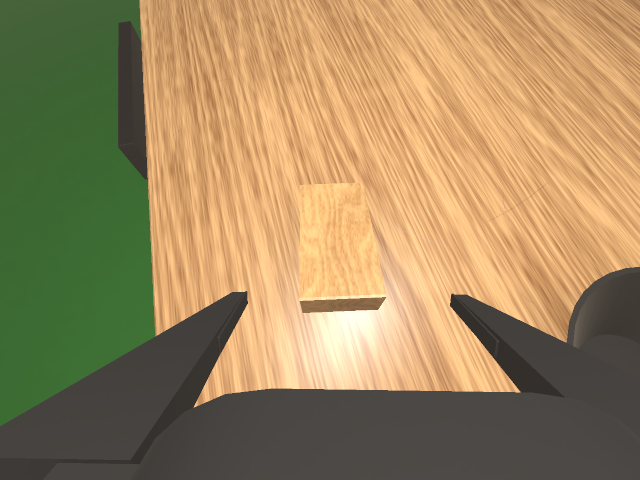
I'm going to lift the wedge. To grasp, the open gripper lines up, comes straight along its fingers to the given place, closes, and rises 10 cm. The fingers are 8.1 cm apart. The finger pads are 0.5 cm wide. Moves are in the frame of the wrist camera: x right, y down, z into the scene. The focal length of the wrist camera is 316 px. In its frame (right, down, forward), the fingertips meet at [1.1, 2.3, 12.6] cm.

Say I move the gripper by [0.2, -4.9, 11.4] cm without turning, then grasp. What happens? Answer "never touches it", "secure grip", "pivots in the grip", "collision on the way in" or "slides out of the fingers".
never touches it

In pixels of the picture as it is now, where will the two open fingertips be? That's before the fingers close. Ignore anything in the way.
[284, 205] and [390, 206]

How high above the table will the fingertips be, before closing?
3.6 cm
